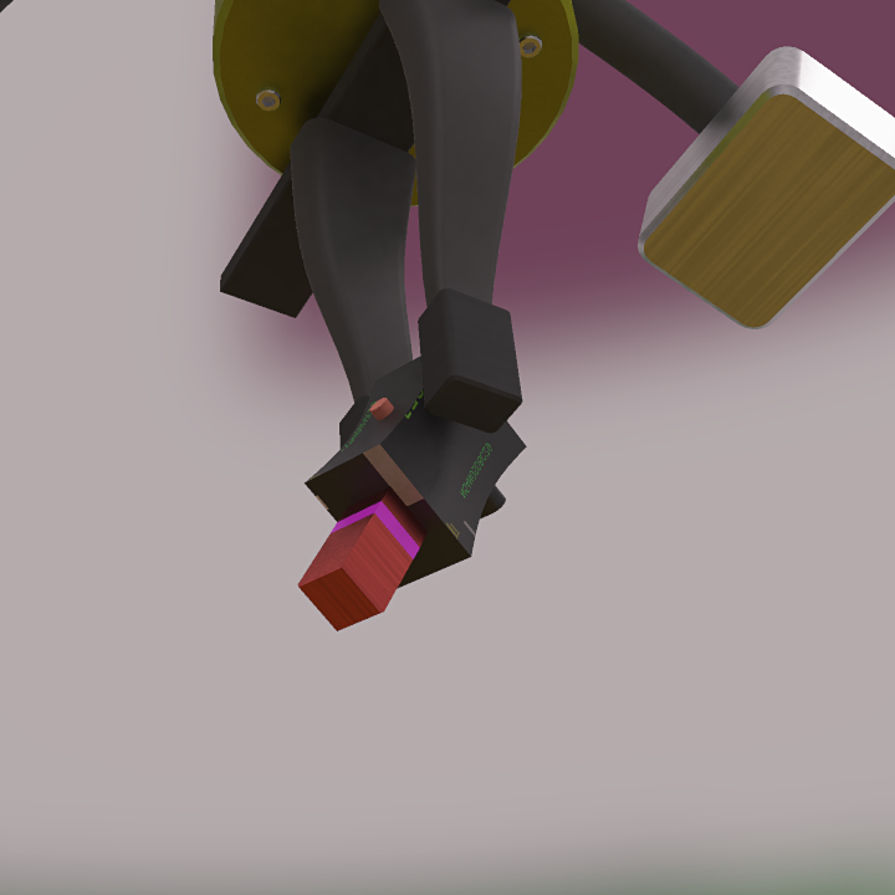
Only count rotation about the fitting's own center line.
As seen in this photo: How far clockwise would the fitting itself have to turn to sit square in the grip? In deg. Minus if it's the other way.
-19
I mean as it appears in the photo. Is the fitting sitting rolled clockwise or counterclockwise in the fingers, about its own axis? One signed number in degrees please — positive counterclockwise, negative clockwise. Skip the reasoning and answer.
-19
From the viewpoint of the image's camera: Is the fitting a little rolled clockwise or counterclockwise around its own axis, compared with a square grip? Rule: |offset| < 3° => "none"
Clockwise
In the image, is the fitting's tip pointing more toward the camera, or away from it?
Toward
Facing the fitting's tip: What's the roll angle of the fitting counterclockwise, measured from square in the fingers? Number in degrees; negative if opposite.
-19
